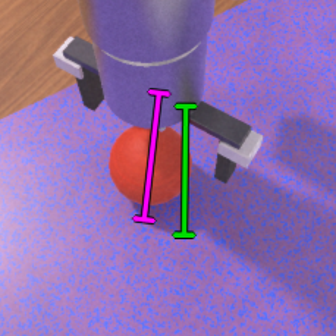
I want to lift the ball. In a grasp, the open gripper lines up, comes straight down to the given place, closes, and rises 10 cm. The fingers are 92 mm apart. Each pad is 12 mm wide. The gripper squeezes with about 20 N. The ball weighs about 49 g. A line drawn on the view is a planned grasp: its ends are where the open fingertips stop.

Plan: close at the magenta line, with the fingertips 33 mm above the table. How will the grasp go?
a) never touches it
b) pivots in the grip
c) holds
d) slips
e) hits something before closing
c
